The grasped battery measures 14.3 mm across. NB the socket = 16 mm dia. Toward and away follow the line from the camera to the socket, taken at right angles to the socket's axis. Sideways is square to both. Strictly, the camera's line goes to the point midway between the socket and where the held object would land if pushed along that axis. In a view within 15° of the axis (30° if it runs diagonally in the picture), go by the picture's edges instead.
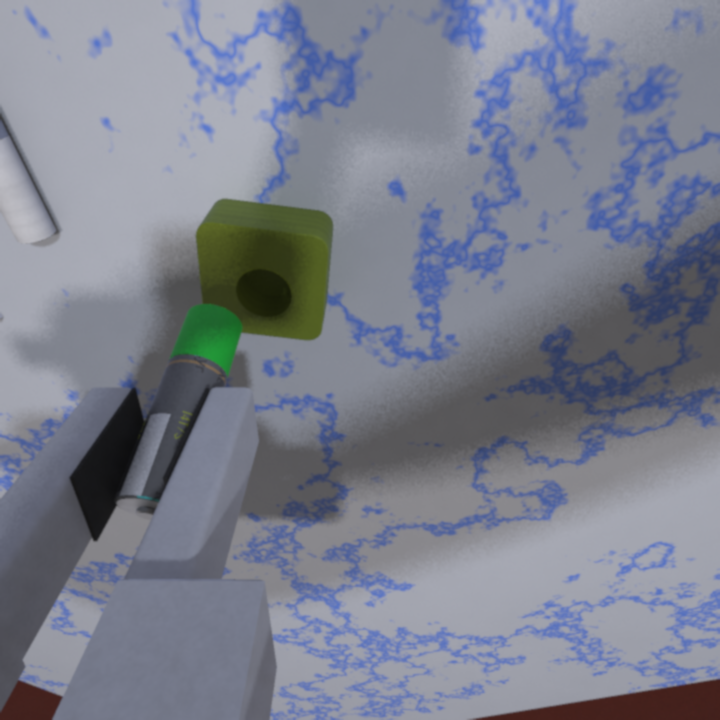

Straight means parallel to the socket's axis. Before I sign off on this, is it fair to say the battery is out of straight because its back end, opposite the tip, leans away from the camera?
Yes

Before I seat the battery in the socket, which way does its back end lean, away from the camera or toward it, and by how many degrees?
Away from the camera, by 15 degrees.
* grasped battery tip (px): [215, 321]
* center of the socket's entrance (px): [263, 295]
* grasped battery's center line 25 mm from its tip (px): [186, 404]
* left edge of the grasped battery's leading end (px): [187, 311]
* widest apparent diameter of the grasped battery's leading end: 57 px
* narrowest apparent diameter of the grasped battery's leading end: 32 px
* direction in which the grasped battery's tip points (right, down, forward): [0.10, -0.81, 0.58]
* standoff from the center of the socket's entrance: 15.4 mm
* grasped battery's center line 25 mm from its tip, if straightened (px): [185, 385]
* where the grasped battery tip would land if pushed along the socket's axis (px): [229, 290]
